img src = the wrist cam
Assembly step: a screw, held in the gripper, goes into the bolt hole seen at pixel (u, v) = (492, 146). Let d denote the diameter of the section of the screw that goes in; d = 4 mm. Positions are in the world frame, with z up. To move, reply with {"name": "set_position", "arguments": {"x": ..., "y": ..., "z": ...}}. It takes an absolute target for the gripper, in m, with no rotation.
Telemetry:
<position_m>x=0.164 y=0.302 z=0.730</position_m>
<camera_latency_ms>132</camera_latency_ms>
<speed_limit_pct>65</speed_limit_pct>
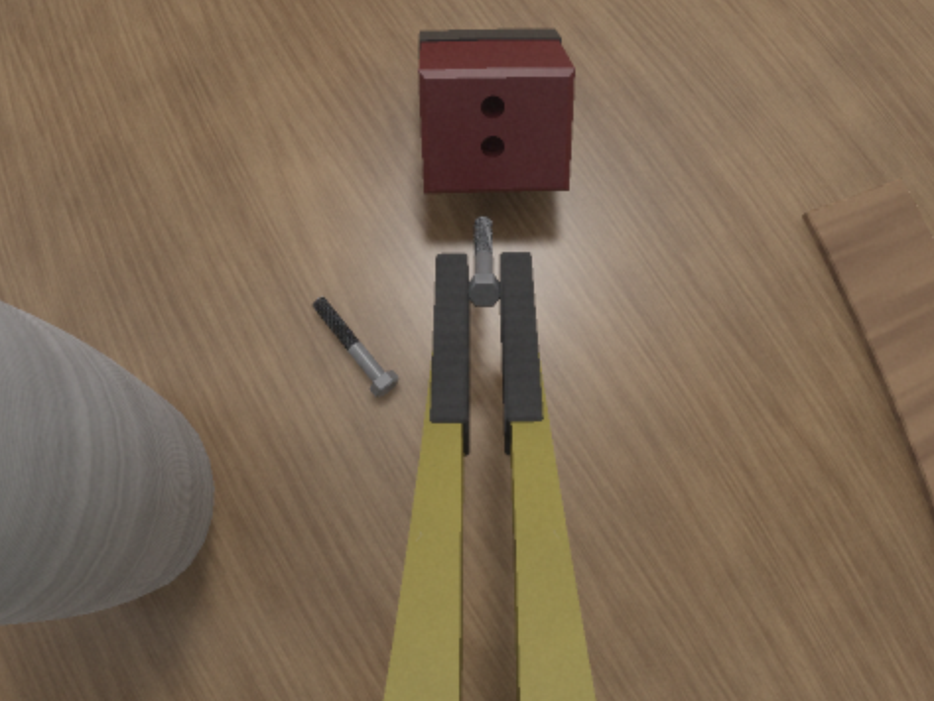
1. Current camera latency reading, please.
132 ms
